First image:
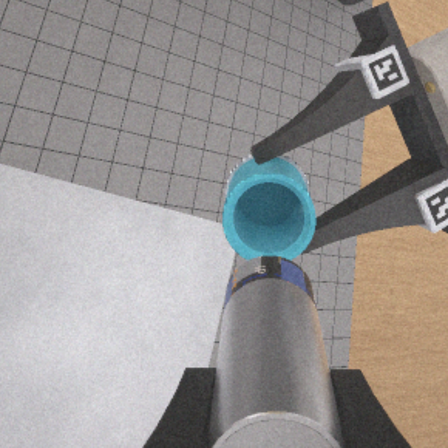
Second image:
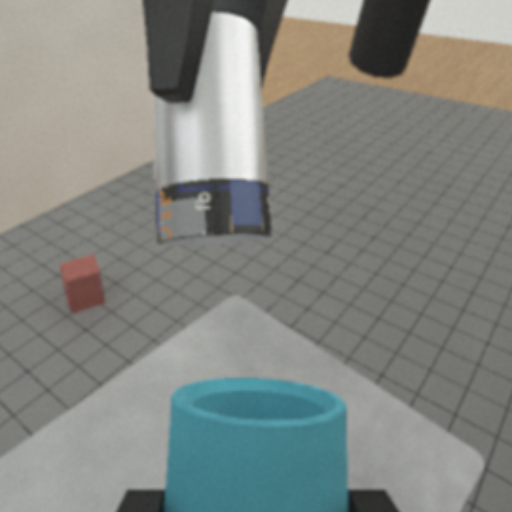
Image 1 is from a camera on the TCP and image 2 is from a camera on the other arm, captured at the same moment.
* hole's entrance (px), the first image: (268, 219)
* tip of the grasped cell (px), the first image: (269, 295)
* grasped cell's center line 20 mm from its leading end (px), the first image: (271, 347)
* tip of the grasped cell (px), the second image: (215, 240)
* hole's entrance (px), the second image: (258, 396)
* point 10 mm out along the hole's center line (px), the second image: (259, 343)
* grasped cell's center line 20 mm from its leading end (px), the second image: (210, 153)
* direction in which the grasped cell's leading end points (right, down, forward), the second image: [0.06, 0.96, -0.28]
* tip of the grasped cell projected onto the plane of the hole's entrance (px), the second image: (207, 387)
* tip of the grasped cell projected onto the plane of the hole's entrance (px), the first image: (267, 250)
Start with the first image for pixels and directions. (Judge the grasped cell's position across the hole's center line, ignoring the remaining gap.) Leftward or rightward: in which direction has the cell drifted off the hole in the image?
Leftward
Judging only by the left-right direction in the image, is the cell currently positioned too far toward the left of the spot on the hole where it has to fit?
Yes
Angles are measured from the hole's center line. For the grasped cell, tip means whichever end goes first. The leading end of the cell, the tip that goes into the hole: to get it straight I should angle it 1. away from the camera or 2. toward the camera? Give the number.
1
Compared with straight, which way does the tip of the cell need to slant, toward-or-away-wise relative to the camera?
Away from the camera
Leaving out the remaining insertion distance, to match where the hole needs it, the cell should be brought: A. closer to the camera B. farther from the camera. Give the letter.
A
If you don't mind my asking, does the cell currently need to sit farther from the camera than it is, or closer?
closer
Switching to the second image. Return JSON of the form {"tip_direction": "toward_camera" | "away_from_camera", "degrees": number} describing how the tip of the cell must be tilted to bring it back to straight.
{"tip_direction": "away_from_camera", "degrees": 2.5}
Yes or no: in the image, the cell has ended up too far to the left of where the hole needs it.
Yes
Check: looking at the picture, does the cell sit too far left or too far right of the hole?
Too far left
